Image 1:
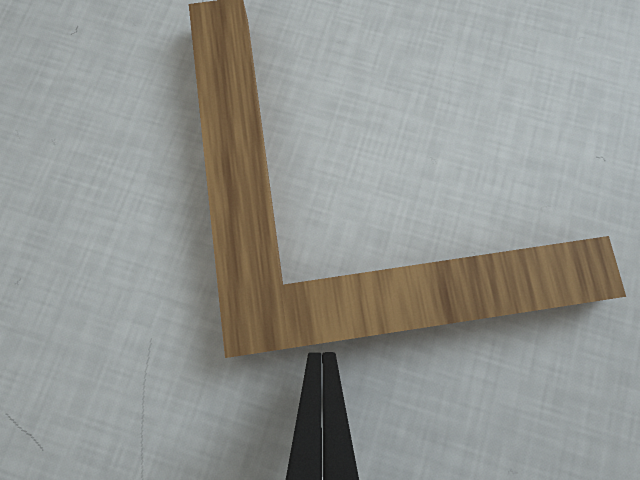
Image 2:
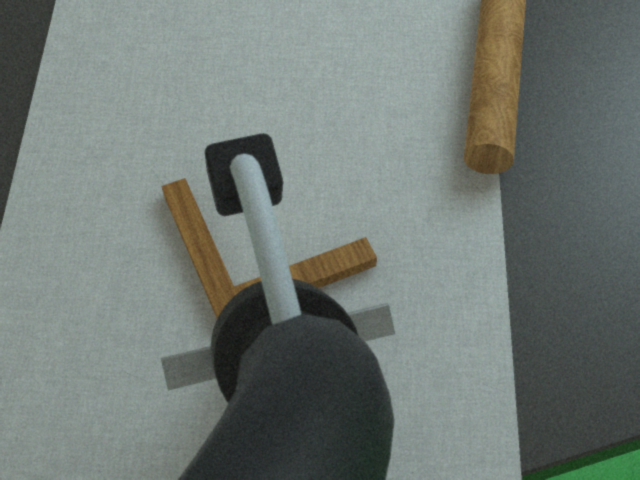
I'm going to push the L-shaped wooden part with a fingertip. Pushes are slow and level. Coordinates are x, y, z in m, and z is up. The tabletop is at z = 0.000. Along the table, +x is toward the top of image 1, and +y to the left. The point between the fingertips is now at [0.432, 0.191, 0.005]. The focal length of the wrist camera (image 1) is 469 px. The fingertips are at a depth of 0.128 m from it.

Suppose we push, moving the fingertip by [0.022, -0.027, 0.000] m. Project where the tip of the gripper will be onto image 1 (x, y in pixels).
[415, 292]

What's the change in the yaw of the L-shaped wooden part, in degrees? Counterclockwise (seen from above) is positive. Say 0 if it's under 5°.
13
